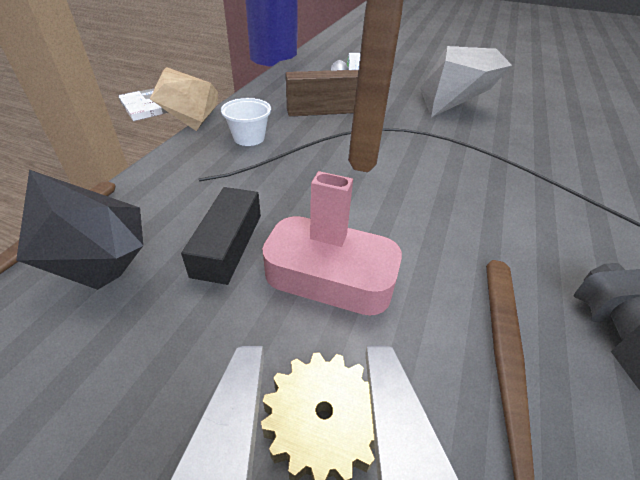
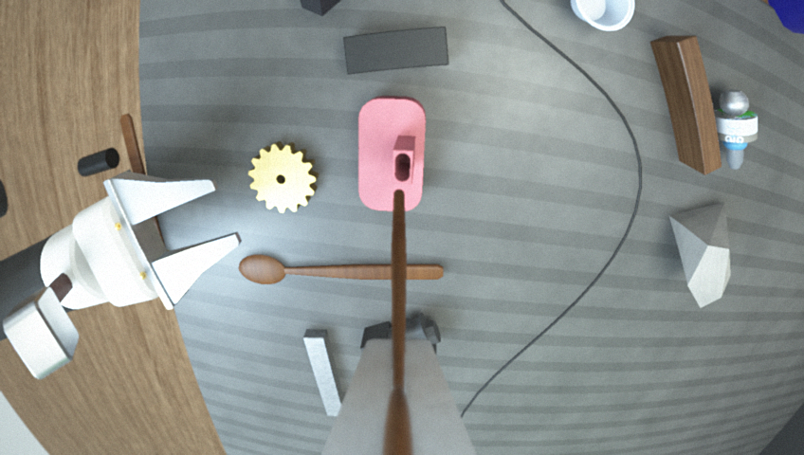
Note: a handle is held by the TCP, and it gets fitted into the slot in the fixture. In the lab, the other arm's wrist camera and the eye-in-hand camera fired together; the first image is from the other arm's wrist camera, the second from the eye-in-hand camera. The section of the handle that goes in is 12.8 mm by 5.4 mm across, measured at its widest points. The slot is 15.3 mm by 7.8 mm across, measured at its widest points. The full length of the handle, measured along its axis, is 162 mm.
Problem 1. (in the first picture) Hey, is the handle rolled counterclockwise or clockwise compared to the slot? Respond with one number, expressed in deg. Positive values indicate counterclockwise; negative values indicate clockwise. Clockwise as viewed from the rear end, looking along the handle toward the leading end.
3
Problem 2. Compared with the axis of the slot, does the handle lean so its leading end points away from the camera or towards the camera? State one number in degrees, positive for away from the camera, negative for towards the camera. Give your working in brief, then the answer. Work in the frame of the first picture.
Leading end at [361, 169]
50 mm back along its center line: [378, 48]
If it were straight, that would be at [376, 51]
The difference has a component of 2.9 px away from the camera
At about 0.9 px/mm, that's 2.9 / 0.9 = 3.2 mm
Its rear end leans asin(3.2 / 50) = 4° that way, so its leading end points towards the camera
Answer: -4
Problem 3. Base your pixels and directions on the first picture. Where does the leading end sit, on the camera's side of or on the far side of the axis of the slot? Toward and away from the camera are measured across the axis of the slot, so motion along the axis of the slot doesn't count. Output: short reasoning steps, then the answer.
The first picture: leading end at [361, 169], slot at [332, 180]
The second picture: leading end at [399, 198], slot at [402, 167]
Let g be the gap along the axis, d the offset away from the first picture's camera, and s the offset to the right in the first picture
s ≈ 12.7 mm
In the first picture it looks 5.5 mm out along the axis: 0.82 g + 0.57 d - 0.02 s = 5.5
In the second picture it looks 1.5 mm across the axis (right is positive): 0.93 d + 0.37 s = 1.5
Solving: g = 9.4 mm, d = -3.4 mm
Answer: camera's side
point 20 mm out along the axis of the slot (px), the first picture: [334, 142]
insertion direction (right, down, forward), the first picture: [-0.03, 0.73, 0.68]
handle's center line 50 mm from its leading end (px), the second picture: [398, 246]
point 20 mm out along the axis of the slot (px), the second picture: [399, 179]
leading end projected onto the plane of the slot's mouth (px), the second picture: [400, 191]
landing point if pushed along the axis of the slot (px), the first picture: [359, 186]
